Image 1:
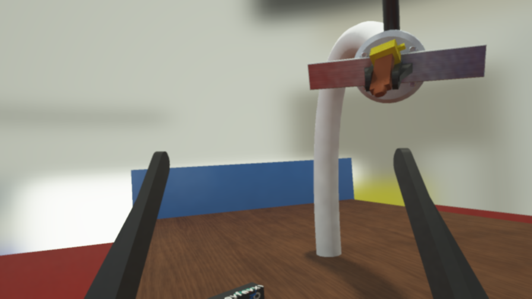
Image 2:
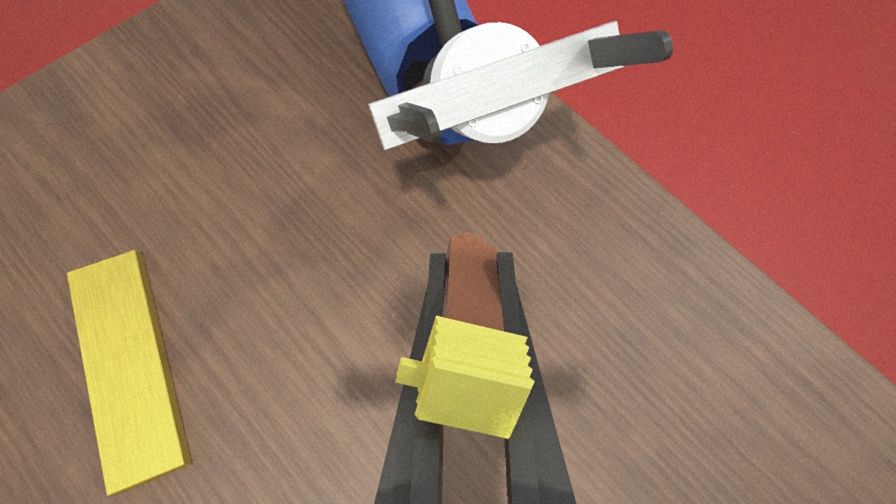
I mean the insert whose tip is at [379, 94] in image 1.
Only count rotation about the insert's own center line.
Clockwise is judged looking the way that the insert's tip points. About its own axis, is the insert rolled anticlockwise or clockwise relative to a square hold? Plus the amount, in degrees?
clockwise, 16 degrees

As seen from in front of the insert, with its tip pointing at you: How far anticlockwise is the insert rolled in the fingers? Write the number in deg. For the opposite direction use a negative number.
16

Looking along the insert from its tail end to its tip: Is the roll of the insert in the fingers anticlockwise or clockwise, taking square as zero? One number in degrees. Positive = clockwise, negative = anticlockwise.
16
